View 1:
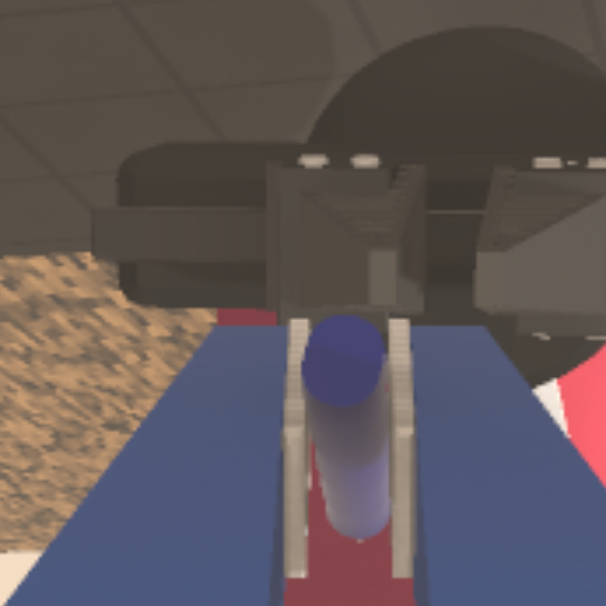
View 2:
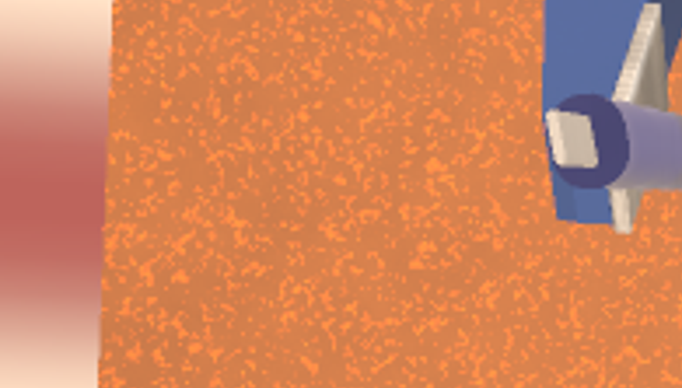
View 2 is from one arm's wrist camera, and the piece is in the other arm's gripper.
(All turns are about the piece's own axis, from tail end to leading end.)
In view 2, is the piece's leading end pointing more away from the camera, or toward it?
toward
